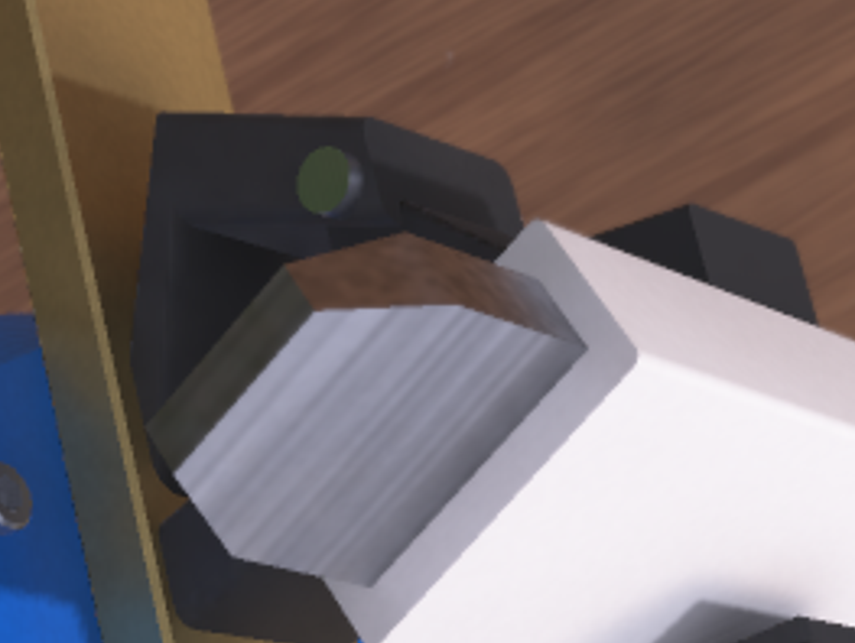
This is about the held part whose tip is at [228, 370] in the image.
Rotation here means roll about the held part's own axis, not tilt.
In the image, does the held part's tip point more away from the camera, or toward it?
toward

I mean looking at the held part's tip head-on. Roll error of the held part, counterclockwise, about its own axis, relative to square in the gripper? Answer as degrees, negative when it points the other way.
22

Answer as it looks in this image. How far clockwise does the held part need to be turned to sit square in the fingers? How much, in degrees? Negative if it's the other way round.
22
